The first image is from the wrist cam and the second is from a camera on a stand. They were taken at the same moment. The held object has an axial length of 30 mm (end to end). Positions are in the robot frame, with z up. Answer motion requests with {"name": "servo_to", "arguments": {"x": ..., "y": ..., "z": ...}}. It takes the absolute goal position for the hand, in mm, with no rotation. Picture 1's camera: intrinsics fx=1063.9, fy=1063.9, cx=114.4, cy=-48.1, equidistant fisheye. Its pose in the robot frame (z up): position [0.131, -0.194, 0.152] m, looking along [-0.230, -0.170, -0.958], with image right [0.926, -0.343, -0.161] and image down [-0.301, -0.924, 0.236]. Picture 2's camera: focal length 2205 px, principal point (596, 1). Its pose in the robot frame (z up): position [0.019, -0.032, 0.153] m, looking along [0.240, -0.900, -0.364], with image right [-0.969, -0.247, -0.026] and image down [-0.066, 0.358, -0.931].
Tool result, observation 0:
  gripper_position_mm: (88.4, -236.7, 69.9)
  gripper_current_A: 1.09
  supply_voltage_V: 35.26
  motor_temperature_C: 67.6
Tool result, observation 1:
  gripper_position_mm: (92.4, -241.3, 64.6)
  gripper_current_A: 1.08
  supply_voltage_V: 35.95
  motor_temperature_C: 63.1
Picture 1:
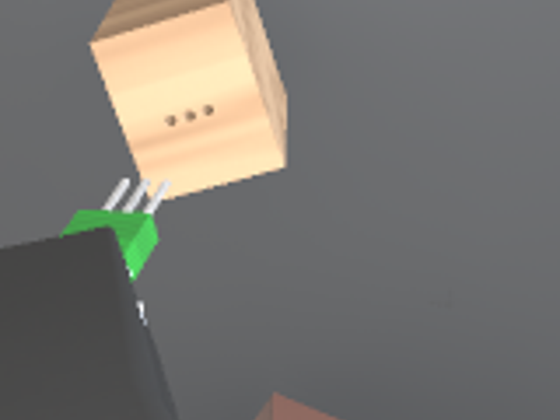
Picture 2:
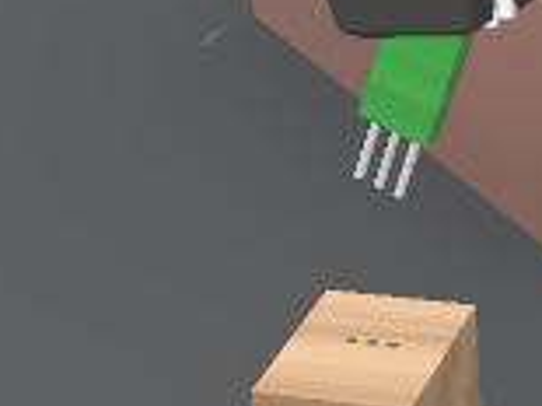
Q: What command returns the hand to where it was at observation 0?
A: {"name": "servo_to", "arguments": {"x": 88.4, "y": -236.7, "z": 69.9}}

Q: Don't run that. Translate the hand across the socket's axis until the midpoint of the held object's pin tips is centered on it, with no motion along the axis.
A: {"name": "servo_to", "arguments": {"x": 94.8, "y": -242.6, "z": 64.6}}

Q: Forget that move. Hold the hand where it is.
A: {"name": "servo_to", "arguments": {"x": 92.4, "y": -241.3, "z": 64.6}}
